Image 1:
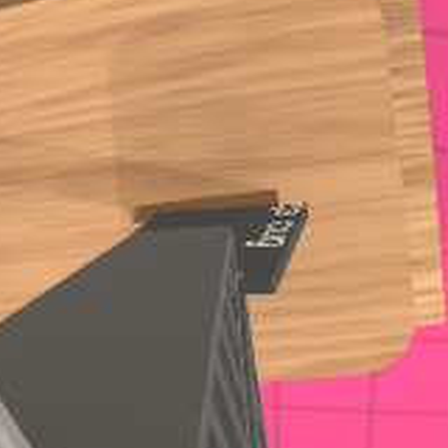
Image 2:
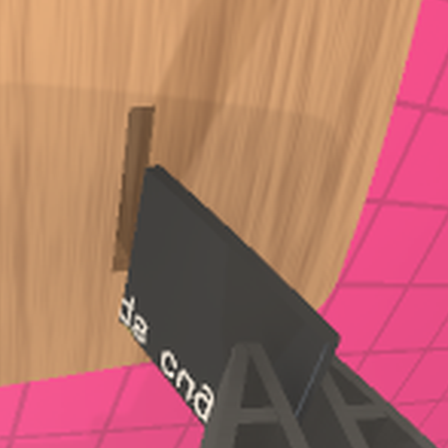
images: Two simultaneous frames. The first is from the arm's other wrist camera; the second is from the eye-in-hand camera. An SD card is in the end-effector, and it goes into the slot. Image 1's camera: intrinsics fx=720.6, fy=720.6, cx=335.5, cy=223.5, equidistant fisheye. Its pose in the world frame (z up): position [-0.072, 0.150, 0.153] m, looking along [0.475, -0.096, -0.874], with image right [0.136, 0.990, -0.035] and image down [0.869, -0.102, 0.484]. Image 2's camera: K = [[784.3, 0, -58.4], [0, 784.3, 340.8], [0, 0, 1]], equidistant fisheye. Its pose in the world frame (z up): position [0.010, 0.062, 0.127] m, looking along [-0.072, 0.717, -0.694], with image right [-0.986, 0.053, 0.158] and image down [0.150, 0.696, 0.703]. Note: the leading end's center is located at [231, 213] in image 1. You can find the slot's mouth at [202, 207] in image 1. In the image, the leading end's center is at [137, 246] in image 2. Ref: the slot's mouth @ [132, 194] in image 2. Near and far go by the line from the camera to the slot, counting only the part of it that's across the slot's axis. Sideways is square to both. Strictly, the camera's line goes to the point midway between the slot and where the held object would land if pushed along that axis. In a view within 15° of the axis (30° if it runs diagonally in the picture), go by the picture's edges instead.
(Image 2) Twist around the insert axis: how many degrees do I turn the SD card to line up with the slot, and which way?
3°, counterclockwise
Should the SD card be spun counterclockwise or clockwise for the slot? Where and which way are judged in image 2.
Counterclockwise
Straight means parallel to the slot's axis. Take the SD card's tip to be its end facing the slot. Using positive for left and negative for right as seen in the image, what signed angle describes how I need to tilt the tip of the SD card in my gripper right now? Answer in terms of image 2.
-12°
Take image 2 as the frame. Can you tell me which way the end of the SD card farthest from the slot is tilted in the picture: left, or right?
Right
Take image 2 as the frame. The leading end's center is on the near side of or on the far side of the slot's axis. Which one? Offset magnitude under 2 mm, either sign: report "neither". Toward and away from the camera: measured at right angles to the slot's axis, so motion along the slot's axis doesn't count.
far side
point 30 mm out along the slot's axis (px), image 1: [156, 317]
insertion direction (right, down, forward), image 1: [0.03, -0.48, 0.87]
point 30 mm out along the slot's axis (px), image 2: [230, 370]
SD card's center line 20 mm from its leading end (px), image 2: [231, 349]
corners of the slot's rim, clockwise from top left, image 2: [129, 107], [155, 105], [134, 269], [111, 272]
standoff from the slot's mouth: 3.5 mm
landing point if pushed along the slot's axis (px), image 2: [128, 229]
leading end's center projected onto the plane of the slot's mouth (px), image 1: [235, 203]
